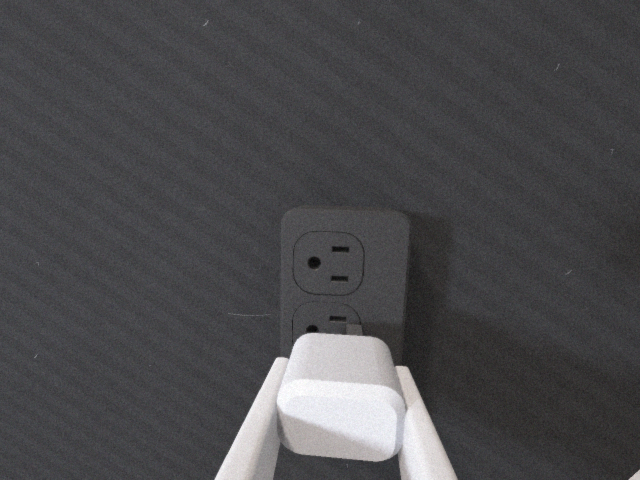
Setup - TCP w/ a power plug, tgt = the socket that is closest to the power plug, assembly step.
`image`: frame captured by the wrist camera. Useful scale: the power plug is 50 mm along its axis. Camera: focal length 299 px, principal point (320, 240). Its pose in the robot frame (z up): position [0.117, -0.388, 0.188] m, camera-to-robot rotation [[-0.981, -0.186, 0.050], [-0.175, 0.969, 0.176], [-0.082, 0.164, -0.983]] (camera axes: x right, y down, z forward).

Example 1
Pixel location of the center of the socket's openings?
(325, 332)

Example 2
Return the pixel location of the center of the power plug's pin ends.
(341, 338)

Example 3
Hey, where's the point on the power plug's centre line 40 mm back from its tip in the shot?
(339, 403)

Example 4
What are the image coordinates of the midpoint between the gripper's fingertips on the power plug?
(340, 377)

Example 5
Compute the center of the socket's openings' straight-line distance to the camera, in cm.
13.7 cm

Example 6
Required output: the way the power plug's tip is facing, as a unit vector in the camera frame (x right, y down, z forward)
[0.08, -0.17, 0.98]

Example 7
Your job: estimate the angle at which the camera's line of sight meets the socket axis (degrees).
26.9 deg

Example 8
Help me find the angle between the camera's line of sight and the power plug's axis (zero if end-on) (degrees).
28.1 deg

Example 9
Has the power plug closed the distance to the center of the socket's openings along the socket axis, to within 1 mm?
Yes

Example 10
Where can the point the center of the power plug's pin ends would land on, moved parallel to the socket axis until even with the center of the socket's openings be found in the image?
(341, 338)

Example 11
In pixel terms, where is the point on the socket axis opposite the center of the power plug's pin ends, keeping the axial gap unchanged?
(325, 332)

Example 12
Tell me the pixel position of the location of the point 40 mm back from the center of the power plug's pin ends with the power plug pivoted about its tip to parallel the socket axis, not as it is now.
(339, 402)

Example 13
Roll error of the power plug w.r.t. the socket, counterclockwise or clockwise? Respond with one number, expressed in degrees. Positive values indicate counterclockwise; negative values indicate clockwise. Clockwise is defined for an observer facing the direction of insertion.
0.0

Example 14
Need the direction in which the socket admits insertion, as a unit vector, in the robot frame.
[0.00, 0.00, -1.00]

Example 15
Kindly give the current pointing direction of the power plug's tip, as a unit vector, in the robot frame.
[0.00, -0.01, -1.00]

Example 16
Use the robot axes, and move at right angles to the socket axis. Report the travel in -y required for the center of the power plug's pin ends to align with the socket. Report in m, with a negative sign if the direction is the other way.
0.001

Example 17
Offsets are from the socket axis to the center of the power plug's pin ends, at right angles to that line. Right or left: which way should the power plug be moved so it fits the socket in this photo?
left

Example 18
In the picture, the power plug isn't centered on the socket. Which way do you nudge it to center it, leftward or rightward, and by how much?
Leftward, 7 mm

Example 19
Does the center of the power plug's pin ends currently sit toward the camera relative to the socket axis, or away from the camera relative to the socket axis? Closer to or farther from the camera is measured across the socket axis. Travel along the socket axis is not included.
Away

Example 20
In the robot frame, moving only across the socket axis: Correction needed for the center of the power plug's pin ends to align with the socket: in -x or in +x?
+x
